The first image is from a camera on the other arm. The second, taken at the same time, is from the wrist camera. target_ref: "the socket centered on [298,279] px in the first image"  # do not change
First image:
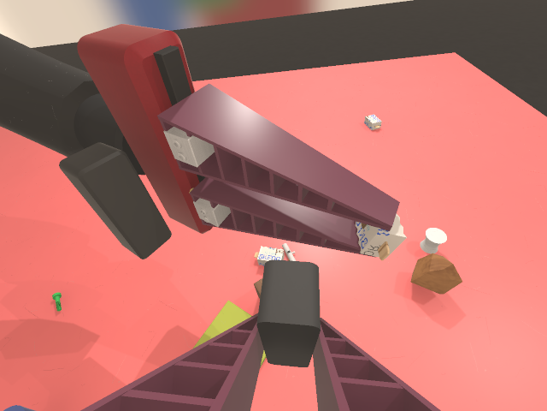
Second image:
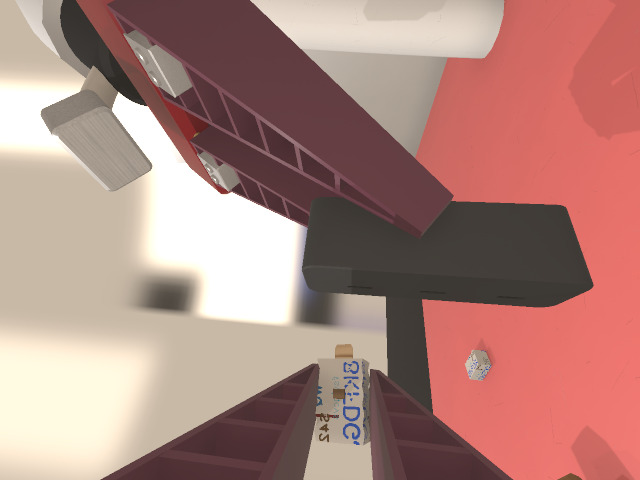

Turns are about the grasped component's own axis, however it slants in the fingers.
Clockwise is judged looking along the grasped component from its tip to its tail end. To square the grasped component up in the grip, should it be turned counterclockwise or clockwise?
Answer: Counterclockwise
